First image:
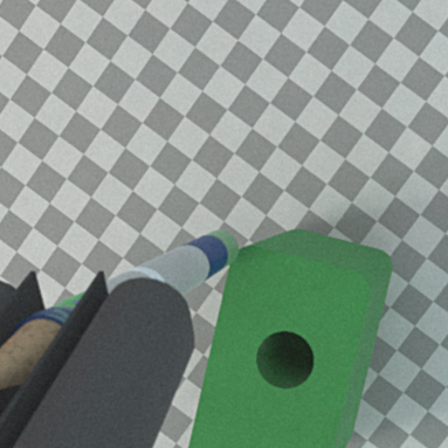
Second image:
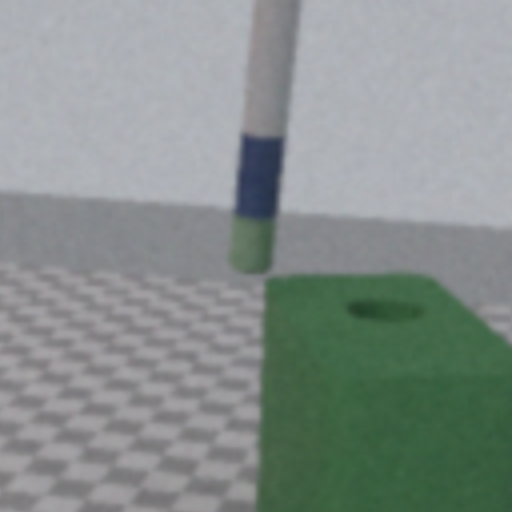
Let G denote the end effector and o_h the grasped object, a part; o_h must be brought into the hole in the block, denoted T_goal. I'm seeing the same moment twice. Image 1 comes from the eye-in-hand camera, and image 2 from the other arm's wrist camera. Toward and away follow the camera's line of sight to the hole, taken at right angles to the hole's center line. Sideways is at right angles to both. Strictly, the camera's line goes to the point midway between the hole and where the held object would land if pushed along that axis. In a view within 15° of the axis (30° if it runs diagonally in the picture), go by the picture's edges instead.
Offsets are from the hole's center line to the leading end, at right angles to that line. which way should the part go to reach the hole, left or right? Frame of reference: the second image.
right

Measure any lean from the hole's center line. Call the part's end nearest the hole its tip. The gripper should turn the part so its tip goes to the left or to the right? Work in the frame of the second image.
So the tip goes to the right.

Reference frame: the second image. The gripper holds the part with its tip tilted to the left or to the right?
The tip is tilted to the left.

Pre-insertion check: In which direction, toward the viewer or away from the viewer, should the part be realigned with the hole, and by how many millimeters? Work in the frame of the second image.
Toward the viewer, 19 mm

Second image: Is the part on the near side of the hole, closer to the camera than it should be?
No

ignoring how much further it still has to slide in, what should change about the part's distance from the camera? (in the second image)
make it closer
